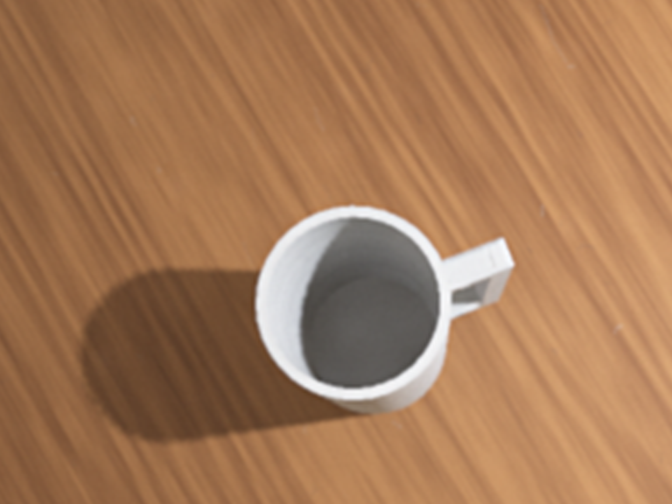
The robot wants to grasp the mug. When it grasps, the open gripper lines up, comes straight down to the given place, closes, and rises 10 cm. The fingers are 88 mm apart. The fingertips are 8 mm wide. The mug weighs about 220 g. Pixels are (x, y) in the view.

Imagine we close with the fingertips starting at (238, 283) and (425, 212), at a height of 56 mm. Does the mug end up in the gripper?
No.
